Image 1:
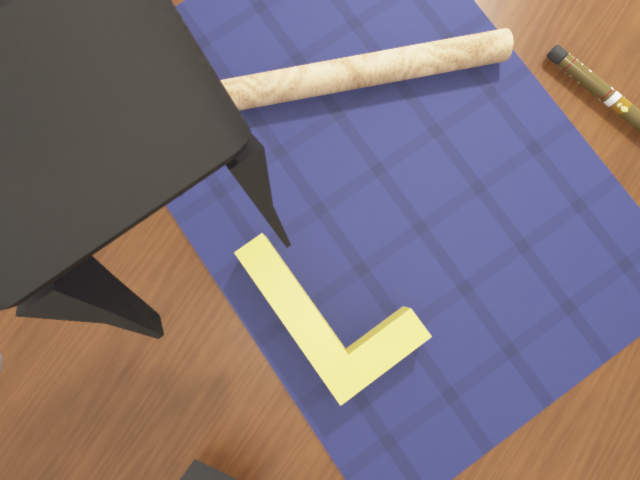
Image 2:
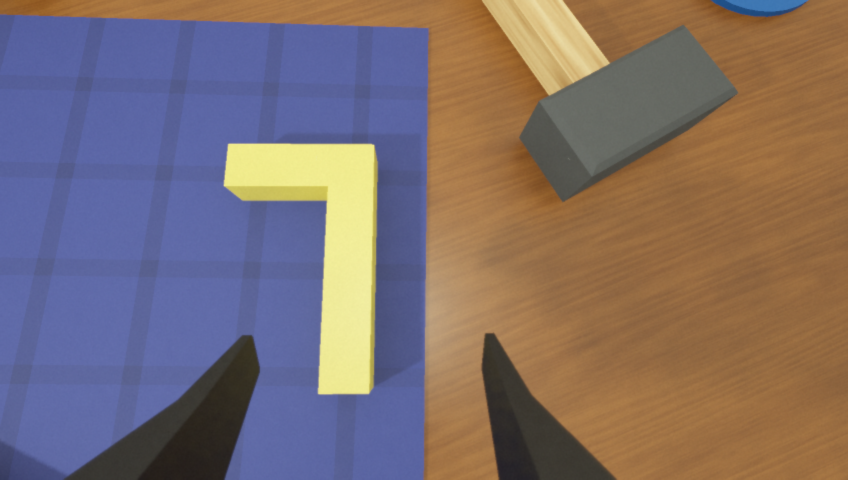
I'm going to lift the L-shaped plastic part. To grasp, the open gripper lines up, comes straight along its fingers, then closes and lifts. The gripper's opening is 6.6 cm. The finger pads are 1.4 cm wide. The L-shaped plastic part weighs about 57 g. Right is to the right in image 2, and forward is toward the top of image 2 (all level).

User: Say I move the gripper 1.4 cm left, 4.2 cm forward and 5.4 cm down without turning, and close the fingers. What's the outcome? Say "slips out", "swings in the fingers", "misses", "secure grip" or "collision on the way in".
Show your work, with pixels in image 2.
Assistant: Open fingertips: (276, 247) and (427, 247)
Their height above the table: 1.8 cm
Way in: clear.
The fingers overlap it by 0.9 cm from their tips.
Width at the pads: 1.9 cm
Once gripped, the pads press on it head-on.
Weight: about 57 g
Center of mass: (330, 236)
The pads can hold that.
Answer: secure grip
